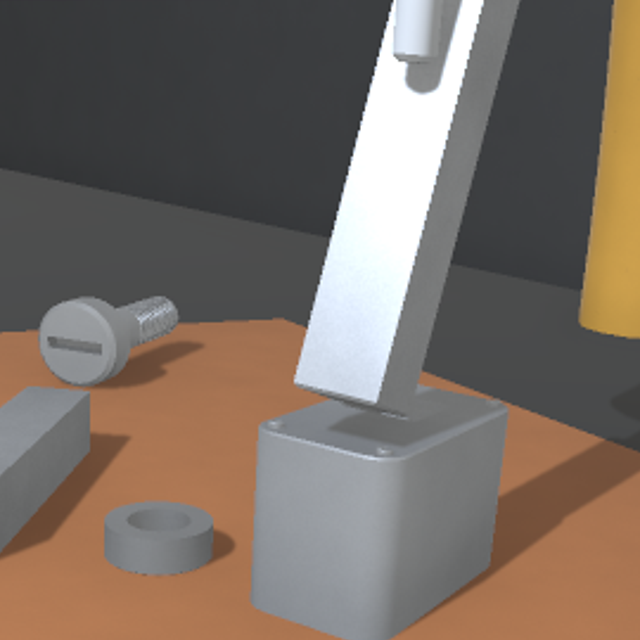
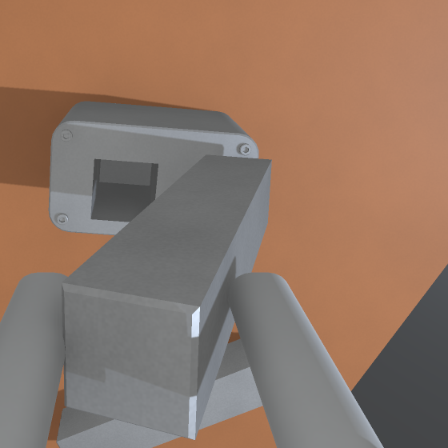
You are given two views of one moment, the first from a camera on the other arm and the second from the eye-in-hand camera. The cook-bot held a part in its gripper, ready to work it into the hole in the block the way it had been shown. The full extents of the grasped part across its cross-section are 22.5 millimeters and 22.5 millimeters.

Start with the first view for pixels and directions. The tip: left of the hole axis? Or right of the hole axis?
left
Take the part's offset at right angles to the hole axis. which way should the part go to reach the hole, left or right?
right
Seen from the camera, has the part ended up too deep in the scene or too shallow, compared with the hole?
Too shallow
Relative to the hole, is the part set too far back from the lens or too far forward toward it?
Too far forward toward the lens, 38.1 mm.
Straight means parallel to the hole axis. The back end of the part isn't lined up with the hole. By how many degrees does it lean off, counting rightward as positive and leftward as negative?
+10°
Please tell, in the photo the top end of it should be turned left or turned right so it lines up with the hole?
left
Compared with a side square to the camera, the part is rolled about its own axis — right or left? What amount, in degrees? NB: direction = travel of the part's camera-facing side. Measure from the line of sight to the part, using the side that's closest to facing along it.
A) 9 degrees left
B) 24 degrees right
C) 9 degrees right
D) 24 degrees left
D
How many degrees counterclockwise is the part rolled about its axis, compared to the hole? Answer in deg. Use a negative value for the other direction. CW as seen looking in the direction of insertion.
5
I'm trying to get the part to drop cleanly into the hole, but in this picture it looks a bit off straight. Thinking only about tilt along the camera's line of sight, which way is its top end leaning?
Away from the camera
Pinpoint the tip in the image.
(352, 402)
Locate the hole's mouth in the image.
(397, 405)
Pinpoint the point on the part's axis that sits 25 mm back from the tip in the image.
(377, 304)
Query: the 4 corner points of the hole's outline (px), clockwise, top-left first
(340, 404), (382, 390), (453, 406), (414, 421)
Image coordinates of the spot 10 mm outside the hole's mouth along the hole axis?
(400, 370)
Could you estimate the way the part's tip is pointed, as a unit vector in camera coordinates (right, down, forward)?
[-0.26, 0.97, 0.04]
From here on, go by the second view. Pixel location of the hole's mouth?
(124, 191)
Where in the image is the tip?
(237, 188)
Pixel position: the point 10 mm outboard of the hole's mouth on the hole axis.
(123, 200)
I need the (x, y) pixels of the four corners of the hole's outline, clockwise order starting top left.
(94, 158), (158, 163), (152, 223), (90, 219)
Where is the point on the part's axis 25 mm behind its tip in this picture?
(224, 208)
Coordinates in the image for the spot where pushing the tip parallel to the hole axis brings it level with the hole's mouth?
(232, 180)
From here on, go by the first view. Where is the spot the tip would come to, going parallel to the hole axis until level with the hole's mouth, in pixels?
(349, 440)
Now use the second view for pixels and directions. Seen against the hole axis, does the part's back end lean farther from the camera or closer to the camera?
closer
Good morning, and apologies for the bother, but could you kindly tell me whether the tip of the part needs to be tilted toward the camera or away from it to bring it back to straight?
Toward
